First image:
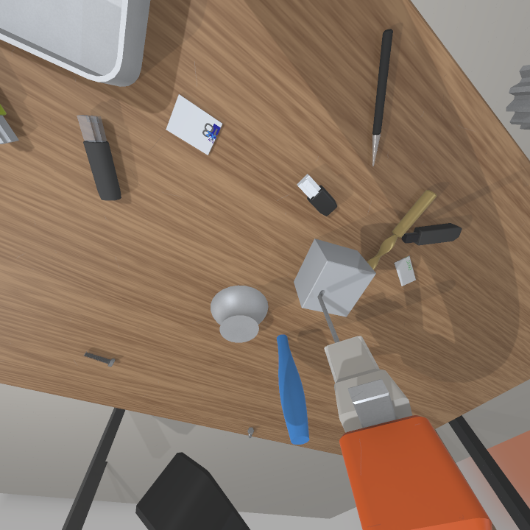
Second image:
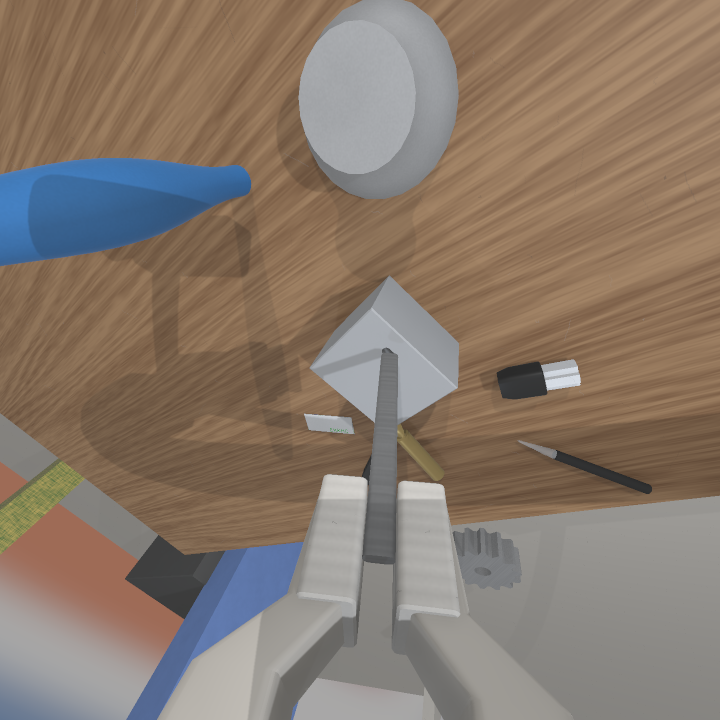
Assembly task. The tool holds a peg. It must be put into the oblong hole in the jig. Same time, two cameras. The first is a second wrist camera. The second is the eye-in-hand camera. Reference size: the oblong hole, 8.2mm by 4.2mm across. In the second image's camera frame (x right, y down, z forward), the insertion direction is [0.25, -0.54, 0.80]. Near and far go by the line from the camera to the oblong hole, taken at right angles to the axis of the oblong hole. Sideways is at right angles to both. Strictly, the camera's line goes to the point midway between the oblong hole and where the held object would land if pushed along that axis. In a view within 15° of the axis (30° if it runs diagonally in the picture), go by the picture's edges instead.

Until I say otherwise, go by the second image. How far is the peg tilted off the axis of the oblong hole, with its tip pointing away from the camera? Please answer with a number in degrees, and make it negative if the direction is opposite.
3
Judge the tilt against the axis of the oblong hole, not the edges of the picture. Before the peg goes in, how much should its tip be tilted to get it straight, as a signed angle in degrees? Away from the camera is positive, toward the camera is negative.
-3°
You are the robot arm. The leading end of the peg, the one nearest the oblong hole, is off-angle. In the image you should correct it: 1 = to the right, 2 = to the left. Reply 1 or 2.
1
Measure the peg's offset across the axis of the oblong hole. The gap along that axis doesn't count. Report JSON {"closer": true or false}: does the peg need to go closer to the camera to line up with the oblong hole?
{"closer": false}
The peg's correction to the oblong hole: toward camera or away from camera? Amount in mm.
Away from camera, 3 mm.
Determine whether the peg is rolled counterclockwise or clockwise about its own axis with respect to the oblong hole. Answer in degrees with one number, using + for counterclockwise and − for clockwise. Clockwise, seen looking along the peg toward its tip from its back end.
41
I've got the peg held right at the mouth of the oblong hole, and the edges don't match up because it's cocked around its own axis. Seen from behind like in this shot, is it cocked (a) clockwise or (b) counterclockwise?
b
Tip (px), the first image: (320,298)
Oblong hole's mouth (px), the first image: (321,293)
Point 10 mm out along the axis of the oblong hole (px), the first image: (325,301)
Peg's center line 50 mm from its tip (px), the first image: (336,339)
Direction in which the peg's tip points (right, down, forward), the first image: [-0.01, -0.42, 0.91]
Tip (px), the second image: (389,356)
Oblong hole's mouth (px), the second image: (389,354)
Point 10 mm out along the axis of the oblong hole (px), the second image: (385,367)
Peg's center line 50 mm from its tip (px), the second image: (384,447)
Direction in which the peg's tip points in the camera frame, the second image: [0.10, -0.54, 0.83]
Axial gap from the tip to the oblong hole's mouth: 6 mm
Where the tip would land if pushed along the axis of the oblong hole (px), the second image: (392,349)
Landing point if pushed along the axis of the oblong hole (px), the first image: (318,294)
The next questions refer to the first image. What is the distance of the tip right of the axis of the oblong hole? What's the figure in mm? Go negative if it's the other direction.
-3
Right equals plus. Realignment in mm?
3 mm
